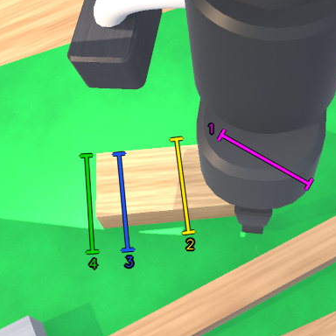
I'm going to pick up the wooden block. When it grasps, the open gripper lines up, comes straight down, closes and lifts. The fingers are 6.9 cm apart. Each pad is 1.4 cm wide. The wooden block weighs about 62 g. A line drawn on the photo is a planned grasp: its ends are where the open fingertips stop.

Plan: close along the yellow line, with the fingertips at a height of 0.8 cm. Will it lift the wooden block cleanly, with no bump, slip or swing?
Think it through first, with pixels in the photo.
Open fingertips: (176, 139) and (188, 232)
Way in: clear.
The fingers overlap it by 1.4 cm from their tips.
Width at the pads: 4.4 cm
Once gripped, the pads press on it head-on.
Weight: about 62 g
Center of mass: (178, 183), 0.3 cm horizontally from the middle of where it's gripped
The pads can hold that.
Answer: Yes.
